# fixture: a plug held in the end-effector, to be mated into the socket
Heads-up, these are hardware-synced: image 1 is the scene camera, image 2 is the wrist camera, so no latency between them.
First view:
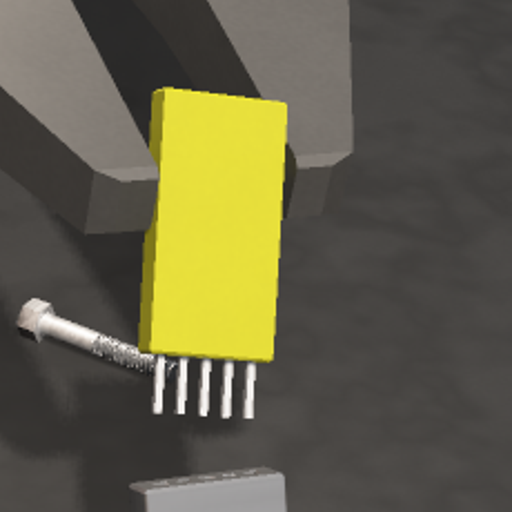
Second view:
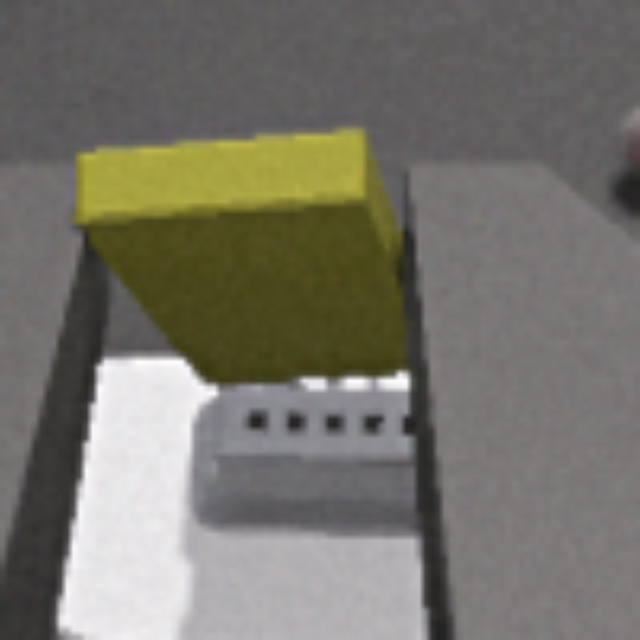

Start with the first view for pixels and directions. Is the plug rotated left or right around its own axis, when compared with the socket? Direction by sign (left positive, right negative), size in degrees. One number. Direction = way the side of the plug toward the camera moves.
-2
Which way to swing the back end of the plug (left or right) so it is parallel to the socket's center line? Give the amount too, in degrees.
7° left
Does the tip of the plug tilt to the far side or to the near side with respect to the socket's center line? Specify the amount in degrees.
9° to the near side
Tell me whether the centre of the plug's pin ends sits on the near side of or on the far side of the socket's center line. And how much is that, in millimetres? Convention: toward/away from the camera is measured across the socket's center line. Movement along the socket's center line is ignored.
0.0 mm
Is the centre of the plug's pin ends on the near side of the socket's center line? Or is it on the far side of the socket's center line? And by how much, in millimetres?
0.0 mm
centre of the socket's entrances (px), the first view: (206, 477)
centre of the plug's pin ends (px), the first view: (202, 415)
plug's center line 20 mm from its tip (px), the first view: (213, 223)
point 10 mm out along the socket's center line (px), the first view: (200, 383)
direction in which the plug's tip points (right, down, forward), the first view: [-0.06, 1.00, 0.06]
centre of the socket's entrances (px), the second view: (334, 423)
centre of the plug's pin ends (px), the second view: (335, 383)
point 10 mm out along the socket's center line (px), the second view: (336, 361)
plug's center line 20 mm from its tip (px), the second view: (273, 273)
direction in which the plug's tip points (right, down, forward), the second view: [0.17, 0.32, 0.93]
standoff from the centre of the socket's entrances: 6.6 mm
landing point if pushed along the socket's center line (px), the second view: (334, 423)
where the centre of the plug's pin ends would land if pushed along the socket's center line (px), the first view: (206, 477)
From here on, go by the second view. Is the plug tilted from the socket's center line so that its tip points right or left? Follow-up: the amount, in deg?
10° right
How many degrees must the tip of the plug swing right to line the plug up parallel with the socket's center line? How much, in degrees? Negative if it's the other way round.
-10
